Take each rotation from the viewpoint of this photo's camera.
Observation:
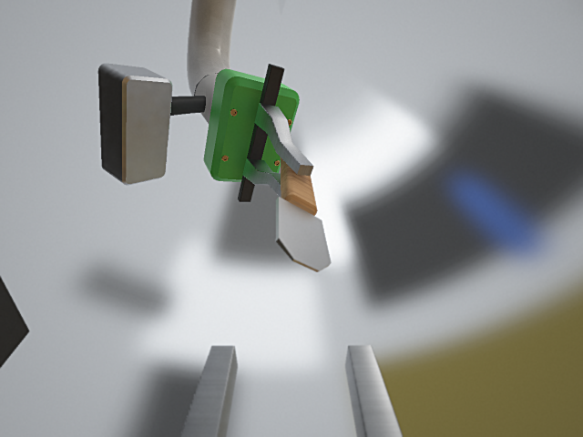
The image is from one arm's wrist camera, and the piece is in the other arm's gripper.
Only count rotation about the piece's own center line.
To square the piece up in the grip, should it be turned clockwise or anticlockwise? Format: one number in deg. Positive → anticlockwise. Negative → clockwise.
16
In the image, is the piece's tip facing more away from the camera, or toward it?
Toward
